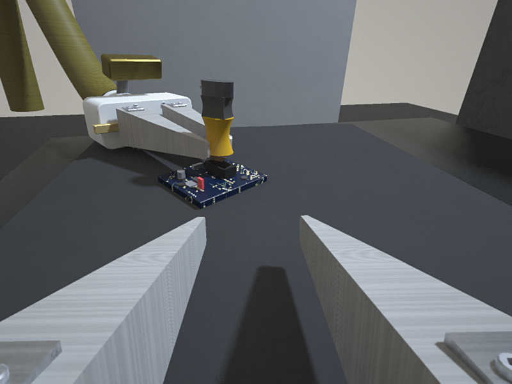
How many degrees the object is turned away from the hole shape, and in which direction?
19° counterclockwise

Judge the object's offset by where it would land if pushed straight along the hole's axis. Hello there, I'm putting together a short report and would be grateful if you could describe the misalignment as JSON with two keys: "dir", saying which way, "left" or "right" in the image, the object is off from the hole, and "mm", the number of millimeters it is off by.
{"dir": "left", "mm": 1.8}

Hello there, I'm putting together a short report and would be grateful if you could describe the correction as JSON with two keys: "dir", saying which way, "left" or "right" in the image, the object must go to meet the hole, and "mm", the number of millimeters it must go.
{"dir": "right", "mm": 1.8}

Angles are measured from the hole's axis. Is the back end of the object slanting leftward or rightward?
It slants rightward.
